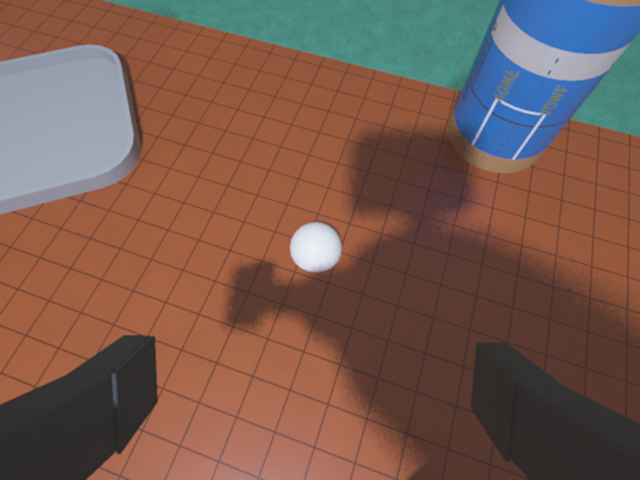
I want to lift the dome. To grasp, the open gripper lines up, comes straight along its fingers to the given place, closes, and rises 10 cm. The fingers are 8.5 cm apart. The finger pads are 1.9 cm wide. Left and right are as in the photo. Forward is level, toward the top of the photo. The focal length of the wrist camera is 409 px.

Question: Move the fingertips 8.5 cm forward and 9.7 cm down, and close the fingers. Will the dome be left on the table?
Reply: Yes.
